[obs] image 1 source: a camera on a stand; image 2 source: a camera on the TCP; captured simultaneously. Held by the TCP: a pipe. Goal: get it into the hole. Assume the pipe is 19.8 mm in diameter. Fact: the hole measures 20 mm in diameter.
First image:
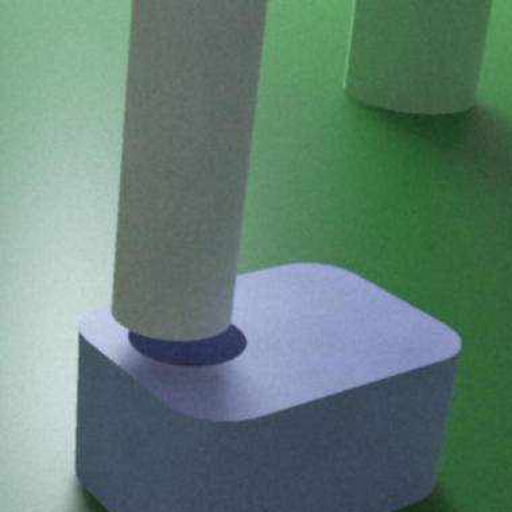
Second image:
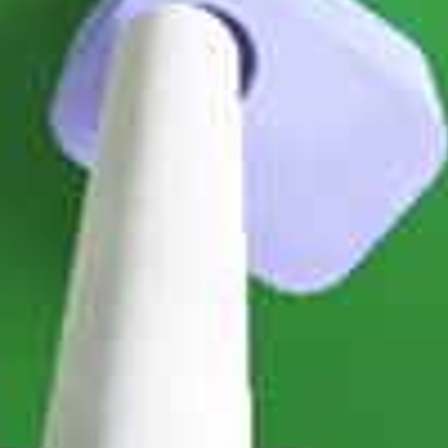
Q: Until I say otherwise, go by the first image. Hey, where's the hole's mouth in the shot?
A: (187, 337)
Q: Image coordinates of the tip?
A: (171, 313)
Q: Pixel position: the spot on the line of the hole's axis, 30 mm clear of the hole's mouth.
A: (200, 167)
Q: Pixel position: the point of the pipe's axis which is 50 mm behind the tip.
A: (199, 4)
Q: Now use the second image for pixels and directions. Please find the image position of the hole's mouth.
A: (195, 62)
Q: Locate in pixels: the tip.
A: (173, 62)
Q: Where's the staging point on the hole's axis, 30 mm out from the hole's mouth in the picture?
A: (187, 140)
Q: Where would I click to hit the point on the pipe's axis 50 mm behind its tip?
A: (162, 217)
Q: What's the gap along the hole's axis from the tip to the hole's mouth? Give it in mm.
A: 5.4 mm
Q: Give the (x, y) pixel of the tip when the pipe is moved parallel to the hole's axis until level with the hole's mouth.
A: (175, 50)
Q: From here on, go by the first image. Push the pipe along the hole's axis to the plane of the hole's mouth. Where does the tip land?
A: (169, 343)
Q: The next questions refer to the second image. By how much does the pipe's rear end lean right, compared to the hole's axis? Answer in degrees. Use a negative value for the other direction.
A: 1.5
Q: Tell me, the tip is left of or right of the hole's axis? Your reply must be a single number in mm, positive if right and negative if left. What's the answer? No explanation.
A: -3.4
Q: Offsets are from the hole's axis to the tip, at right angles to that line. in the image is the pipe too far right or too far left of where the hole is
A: too far left
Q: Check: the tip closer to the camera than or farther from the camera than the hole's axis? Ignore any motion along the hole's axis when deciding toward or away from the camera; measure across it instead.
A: Closer
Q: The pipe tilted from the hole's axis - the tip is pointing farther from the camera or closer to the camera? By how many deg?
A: Closer, 0.6 deg
